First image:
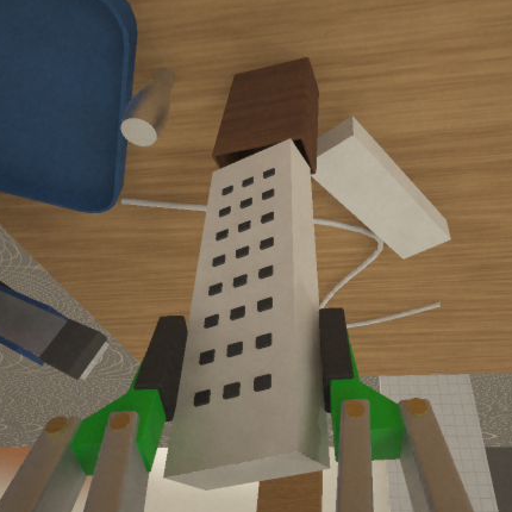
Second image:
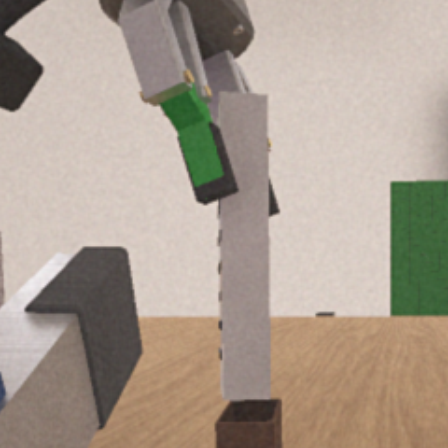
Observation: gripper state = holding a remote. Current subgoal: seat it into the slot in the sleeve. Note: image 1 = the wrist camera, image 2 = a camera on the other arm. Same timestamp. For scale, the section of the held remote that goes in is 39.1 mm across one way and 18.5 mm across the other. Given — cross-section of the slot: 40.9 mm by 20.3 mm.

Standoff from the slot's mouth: 6.7 mm
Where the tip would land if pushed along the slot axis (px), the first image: (263, 160)
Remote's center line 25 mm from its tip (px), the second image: (243, 334)
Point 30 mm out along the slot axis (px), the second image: (249, 338)

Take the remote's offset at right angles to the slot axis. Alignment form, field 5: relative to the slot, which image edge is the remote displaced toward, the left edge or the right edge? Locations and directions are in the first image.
Left edge

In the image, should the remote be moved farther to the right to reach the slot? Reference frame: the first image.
Yes

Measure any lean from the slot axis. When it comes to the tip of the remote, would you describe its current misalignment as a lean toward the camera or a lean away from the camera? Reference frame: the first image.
Away

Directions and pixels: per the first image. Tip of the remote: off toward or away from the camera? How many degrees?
Away, 2°

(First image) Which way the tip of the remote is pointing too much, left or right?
It points too much to the left.

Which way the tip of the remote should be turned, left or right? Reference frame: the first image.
It should be turned to the right.

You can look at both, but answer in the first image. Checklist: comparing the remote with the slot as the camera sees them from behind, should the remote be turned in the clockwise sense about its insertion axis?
Yes

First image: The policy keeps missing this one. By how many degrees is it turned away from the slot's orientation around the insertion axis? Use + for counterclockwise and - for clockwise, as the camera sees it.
11°
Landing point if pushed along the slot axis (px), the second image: (244, 409)

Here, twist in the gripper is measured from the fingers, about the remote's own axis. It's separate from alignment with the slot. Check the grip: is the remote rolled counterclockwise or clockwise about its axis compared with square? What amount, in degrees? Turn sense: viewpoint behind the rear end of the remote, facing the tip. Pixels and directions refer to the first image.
25° counterclockwise
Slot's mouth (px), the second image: (250, 409)
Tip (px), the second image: (244, 393)
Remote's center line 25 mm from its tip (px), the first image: (259, 210)
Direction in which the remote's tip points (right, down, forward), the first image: [-0.04, -0.73, 0.68]
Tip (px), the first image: (261, 170)
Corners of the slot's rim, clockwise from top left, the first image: (214, 156), (301, 138), (313, 172), (232, 187)
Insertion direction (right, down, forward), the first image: [0.03, -0.74, 0.67]
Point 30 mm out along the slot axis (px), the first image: (257, 212)
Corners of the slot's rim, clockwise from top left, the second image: (233, 399), (278, 398), (270, 421), (218, 421)

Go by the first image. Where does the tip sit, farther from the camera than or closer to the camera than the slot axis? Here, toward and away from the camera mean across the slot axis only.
Closer

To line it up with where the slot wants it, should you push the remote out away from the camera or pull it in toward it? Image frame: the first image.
Push out
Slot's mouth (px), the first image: (264, 164)

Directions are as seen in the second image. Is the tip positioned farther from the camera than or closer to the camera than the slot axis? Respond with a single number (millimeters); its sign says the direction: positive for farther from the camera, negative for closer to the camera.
0.5

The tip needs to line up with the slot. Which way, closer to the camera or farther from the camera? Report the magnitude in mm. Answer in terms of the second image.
0.5 mm closer
